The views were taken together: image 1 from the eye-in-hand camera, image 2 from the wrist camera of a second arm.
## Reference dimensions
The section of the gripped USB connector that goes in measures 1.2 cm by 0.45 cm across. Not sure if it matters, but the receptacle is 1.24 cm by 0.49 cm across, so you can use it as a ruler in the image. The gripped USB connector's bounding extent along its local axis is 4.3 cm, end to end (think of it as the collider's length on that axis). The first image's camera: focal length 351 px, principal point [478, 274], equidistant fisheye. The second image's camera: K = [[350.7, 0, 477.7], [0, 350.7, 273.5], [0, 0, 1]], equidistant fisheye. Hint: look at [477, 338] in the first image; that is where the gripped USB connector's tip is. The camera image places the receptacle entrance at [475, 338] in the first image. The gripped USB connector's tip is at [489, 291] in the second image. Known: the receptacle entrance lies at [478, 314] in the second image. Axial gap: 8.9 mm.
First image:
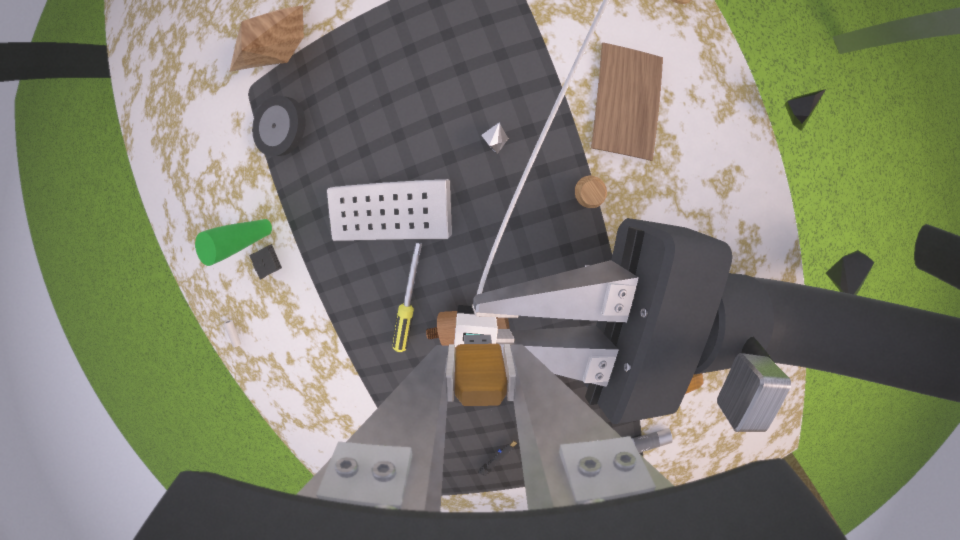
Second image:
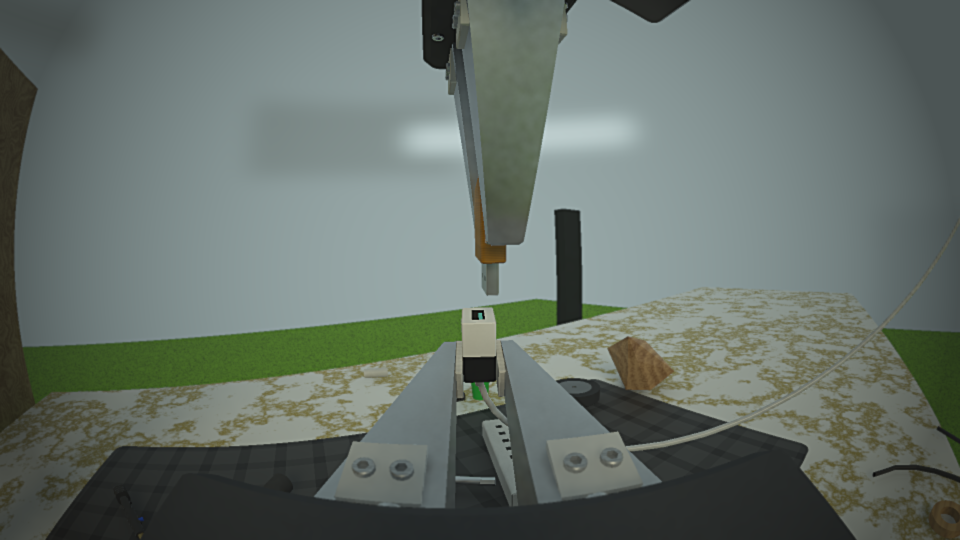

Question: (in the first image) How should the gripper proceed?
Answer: Twist the gripped USB connector 6° clockwise, as seen from its rear end. Move the gripped USB connector 0.8 mm left and 4.5 mm to the far side. Then guide it straight in.

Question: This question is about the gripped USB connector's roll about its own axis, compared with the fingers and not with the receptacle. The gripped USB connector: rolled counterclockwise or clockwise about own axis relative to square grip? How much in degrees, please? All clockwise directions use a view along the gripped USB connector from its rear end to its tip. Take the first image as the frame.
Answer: 0°
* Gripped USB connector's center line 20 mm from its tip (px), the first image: [479, 363]
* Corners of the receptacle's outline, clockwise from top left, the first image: [463, 332], [489, 334], [488, 343], [462, 341]
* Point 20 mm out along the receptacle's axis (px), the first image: [476, 360]
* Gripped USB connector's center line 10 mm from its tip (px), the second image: [489, 265]
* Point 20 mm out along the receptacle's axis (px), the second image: [477, 262]
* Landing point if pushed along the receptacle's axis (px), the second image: [490, 314]
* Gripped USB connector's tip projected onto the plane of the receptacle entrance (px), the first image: [477, 329]
